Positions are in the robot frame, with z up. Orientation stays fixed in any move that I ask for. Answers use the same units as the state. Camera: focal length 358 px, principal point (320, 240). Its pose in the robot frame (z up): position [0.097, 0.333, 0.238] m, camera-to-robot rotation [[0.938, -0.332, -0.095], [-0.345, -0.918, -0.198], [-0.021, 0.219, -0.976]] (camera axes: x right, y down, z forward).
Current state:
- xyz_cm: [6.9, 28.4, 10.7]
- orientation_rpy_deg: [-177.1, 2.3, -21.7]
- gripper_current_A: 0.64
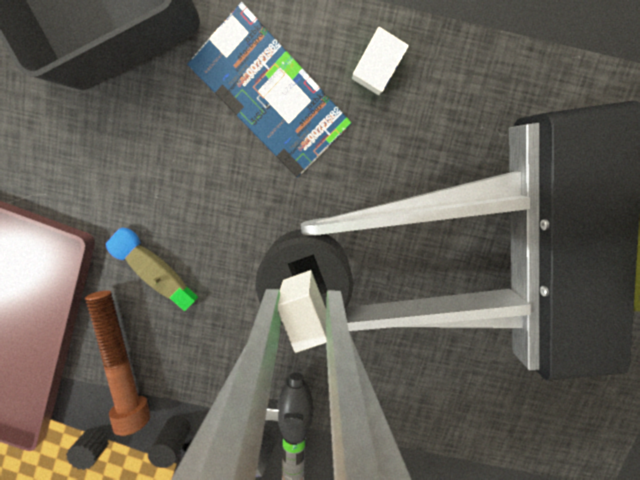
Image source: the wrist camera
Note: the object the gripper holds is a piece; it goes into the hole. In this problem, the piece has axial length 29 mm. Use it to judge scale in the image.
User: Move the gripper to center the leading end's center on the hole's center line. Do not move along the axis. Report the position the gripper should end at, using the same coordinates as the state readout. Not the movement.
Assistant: [6.9, 28.4, 10.7]
